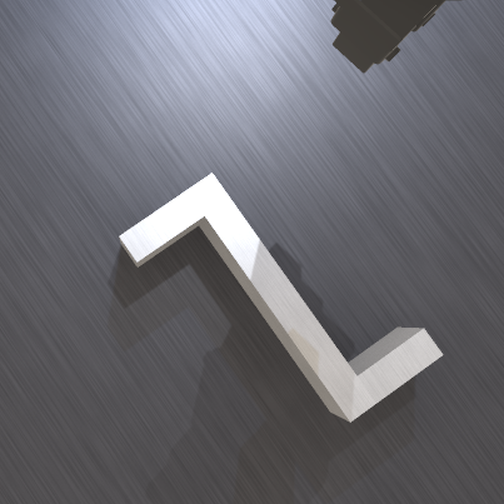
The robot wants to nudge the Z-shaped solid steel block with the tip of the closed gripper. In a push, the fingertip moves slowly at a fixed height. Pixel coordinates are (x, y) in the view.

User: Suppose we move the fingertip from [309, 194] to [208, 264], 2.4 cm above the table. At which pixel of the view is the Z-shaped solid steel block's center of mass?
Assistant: [273, 296]

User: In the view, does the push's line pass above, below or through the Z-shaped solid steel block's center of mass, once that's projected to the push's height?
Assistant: Above it

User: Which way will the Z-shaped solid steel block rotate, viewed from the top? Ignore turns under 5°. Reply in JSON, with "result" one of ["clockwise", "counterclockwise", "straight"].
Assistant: {"result": "counterclockwise"}
